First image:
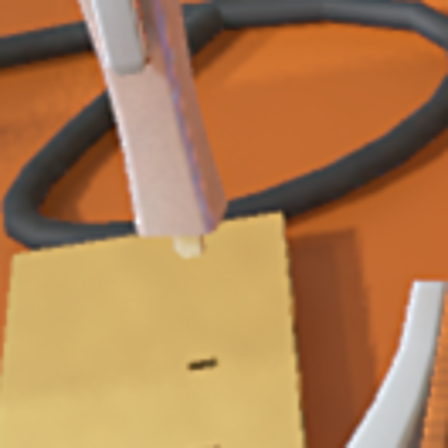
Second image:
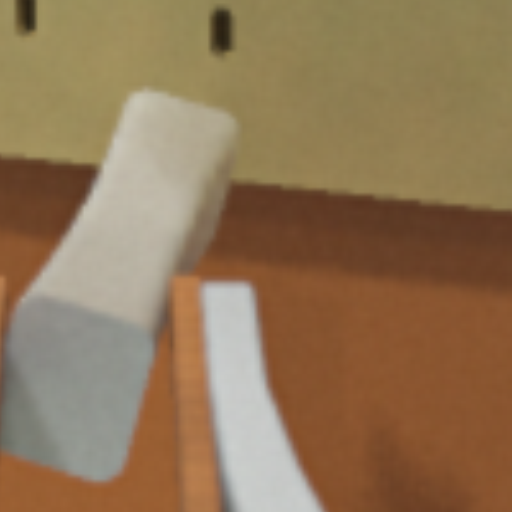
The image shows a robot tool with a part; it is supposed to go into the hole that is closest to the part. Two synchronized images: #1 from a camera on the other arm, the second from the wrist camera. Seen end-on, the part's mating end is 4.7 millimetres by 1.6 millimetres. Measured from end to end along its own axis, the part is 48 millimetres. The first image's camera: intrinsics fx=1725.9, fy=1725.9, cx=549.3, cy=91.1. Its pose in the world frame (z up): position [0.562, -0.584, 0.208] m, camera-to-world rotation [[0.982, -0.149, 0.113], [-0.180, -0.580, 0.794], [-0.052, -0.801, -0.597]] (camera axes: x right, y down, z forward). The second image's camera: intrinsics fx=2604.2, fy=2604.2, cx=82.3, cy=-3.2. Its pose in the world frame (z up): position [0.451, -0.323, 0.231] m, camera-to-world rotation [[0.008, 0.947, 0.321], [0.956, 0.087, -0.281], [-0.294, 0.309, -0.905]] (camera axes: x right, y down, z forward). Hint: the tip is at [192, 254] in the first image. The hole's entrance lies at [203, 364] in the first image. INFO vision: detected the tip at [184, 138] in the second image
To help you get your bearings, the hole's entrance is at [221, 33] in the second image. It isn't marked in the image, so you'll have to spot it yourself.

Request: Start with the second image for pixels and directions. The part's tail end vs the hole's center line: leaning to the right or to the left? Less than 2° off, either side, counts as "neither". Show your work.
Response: Tip at [184, 138]
30 mm back along its center line: [119, 279]
If it were straight, that would be at [81, 281]
The difference has a component of 37.7 px to the right
At about 12.89 px/mm, that's 37.7 / 12.89 = 2.9 mm
Its tail end leans asin(2.9 / 30) = 6° that way, so its tip points to the left
=> Right
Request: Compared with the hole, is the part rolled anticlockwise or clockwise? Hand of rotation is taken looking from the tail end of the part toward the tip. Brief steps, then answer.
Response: Across its tip, its midline runs from [178, 136] to [190, 140]
Matched to the hole, that would run from [178, 137] to [190, 138]
So it's rolled about 14° clockwise
=> Clockwise
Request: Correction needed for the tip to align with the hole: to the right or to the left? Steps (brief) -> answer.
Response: Tip at [184, 138], hole at [221, 33]
Gap along the axis ≈ 21.4 mm
Pushed straight in, it lands at [244, 56]
Its miss has a component of 23.2 px to the right
Scale that way ≈ 10.51 px/mm
Offset = 23.2 / 10.51 = 2.2 mm
=> Left
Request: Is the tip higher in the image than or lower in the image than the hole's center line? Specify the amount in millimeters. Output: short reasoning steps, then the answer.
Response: Tip at [184, 138], hole at [221, 33]
Gap along the axis ≈ 21.4 mm
Pushed straight in, it lands at [244, 56]
Its miss has a component of 20.5 px toward the bottom of the picture
Scale that way ≈ 10.12 px/mm
Offset = 20.5 / 10.12 = 2.0 mm
=> Lower, 2.0 mm
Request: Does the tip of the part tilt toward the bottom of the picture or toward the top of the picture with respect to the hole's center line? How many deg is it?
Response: Down, 1°
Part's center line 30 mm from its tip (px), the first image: [153, 89]
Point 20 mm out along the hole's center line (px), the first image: [180, 273]
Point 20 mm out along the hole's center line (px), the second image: [164, 107]
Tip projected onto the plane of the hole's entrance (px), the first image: [215, 353]
